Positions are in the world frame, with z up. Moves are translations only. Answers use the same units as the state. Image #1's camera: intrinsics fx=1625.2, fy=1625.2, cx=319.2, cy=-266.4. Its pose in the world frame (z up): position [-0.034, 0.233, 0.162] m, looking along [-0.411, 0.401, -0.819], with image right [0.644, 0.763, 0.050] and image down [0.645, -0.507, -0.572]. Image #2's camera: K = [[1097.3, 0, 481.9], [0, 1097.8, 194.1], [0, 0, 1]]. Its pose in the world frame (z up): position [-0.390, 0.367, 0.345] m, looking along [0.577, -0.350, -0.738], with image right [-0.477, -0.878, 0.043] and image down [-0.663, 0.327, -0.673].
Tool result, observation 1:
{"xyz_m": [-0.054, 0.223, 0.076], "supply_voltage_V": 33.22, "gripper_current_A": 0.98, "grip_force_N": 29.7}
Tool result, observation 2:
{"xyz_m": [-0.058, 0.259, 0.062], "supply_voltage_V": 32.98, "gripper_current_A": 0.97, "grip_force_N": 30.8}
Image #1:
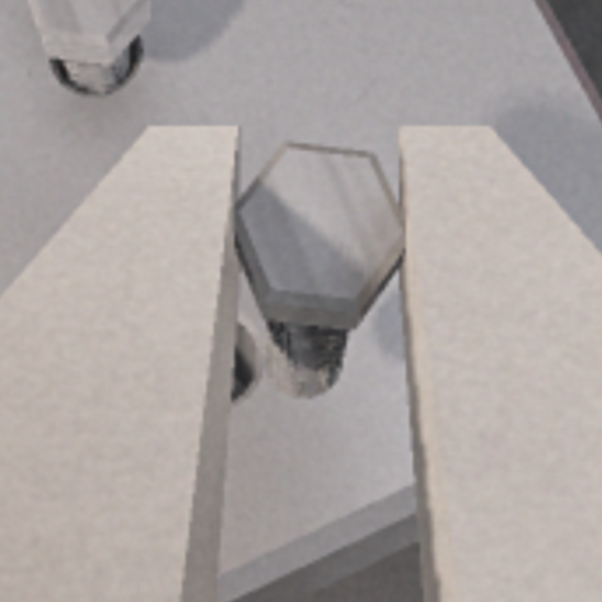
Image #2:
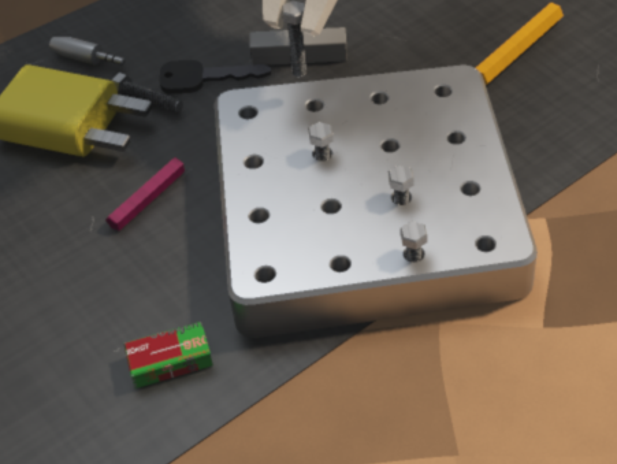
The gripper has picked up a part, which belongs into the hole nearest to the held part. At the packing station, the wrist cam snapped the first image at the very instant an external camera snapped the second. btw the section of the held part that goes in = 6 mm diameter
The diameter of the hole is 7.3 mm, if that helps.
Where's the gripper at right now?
[-0.058, 0.259, 0.062]
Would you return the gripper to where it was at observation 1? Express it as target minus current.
[0.004, -0.036, 0.014]
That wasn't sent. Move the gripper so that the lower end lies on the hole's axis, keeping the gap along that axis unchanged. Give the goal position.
[-0.065, 0.256, 0.062]
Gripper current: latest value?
0.97 A
